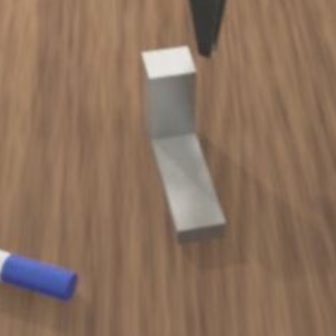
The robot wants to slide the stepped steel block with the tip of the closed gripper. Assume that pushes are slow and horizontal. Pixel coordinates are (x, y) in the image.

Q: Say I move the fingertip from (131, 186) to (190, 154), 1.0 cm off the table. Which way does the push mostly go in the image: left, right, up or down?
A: right

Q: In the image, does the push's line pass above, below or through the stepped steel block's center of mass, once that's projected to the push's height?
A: Below it

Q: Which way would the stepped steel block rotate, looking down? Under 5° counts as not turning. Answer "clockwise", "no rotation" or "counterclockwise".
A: counterclockwise
